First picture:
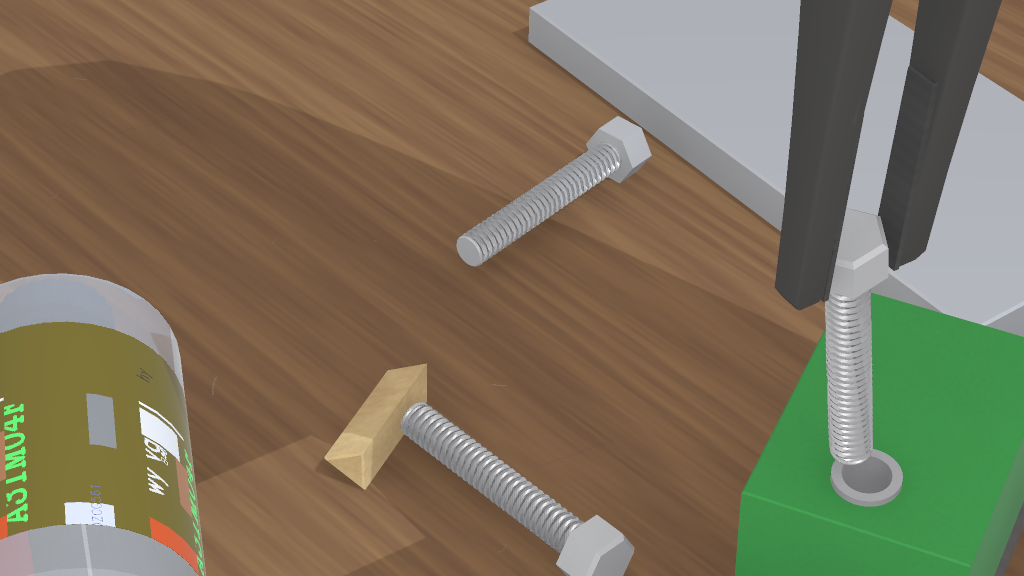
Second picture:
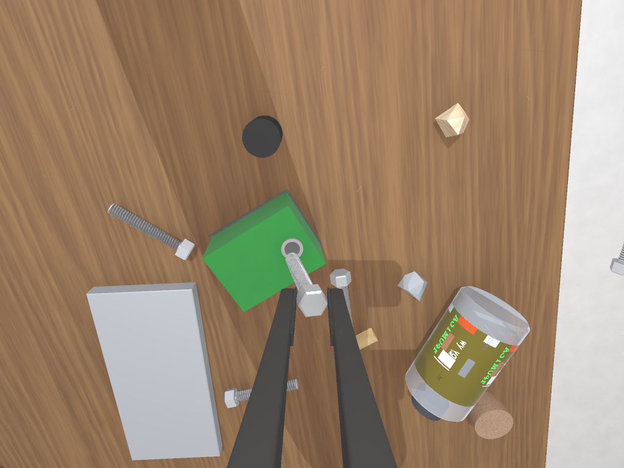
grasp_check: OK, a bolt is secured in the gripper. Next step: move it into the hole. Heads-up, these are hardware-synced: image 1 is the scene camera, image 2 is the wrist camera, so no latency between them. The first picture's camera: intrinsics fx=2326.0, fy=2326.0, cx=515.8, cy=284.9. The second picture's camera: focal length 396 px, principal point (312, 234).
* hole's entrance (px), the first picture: (867, 474)
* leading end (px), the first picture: (851, 448)
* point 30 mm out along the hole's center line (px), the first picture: (882, 357)
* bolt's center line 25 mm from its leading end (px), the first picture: (849, 361)
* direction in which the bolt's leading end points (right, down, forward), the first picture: [0.12, 0.66, 0.74]
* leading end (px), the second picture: (291, 258)
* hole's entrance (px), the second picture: (292, 249)
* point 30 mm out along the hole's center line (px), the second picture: (294, 269)
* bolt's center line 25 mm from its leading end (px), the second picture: (300, 275)
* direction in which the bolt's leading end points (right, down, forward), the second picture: [-0.22, -0.30, 0.93]
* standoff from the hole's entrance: 2.0 mm
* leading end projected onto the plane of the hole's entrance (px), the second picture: (291, 257)
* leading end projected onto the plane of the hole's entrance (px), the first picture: (850, 456)
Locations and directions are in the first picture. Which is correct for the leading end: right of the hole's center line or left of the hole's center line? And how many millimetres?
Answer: 3.4 mm left
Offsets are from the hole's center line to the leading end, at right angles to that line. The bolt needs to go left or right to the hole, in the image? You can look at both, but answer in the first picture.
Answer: Right
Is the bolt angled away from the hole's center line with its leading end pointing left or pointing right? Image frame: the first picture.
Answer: right
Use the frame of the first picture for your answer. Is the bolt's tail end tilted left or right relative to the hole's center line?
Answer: left
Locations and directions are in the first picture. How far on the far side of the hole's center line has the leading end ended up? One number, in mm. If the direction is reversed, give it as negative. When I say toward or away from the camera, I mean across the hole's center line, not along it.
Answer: 3.8
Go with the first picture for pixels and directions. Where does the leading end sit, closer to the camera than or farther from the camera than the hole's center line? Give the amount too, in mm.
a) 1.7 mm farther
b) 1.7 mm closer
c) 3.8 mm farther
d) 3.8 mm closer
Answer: c
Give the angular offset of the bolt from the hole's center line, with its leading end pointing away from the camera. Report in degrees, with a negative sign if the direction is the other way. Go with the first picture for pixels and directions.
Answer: 6
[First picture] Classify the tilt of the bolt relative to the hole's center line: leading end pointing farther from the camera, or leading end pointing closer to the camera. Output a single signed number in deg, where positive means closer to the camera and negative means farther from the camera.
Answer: -6
